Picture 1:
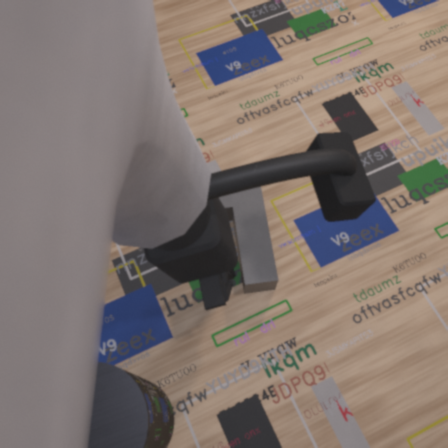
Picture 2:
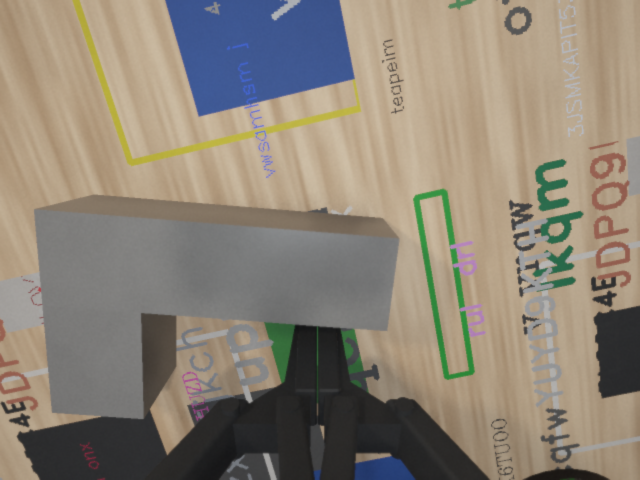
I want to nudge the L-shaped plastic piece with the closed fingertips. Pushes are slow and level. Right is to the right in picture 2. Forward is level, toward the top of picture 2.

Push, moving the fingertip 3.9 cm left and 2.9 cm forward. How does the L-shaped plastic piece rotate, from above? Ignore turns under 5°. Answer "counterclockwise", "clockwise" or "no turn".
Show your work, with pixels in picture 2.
The push goes from (317, 330) to (198, 249).
In picture 2, it goes mostly left.
The center of mass is at (199, 280). Projected to the push's height, it's at (205, 272).
The push's line passes above the center of mass.
Pushing left, above the center of mass, turns it counterclockwise.
Answer: counterclockwise

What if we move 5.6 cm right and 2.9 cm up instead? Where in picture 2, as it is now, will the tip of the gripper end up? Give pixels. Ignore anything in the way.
(519, 377)

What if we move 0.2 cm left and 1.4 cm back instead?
(310, 365)
